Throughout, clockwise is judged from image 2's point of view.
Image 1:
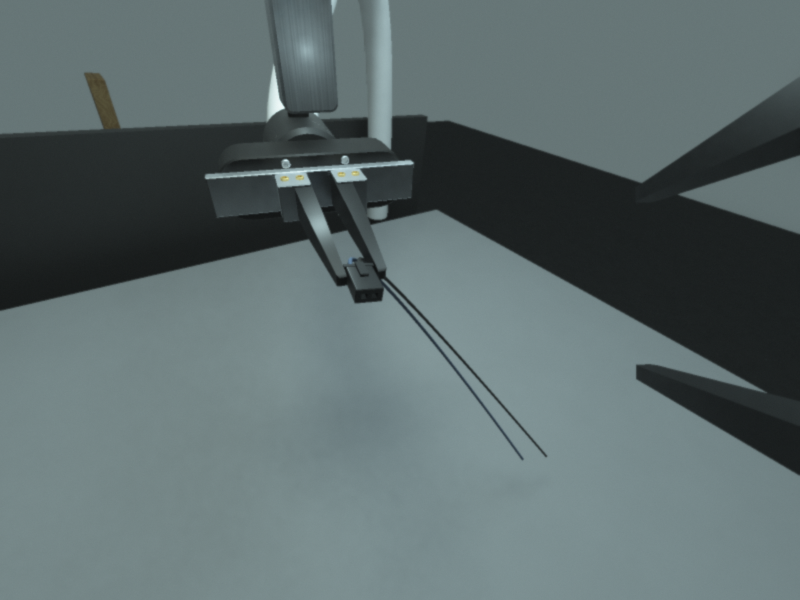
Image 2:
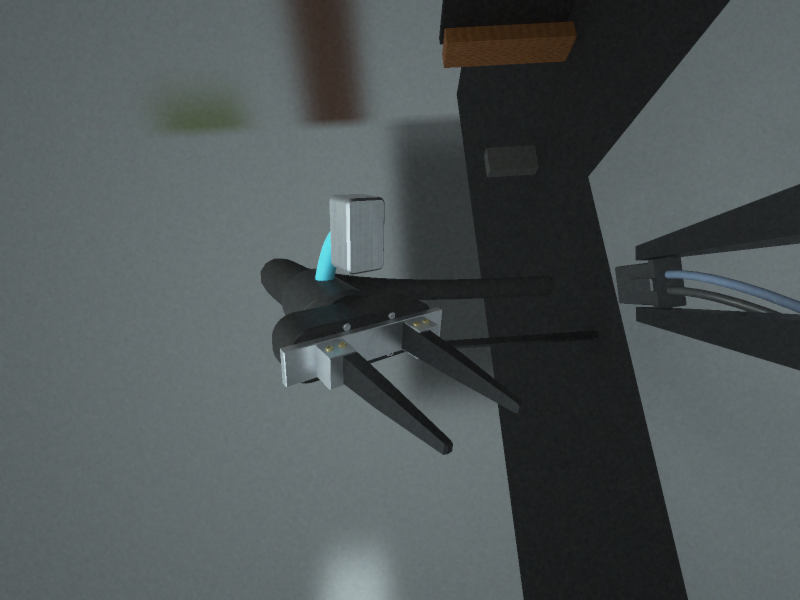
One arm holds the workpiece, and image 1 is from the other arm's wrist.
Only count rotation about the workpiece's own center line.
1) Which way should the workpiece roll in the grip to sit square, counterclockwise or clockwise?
clockwise

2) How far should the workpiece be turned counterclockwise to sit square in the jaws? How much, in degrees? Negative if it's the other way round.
-7

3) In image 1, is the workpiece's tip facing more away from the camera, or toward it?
toward
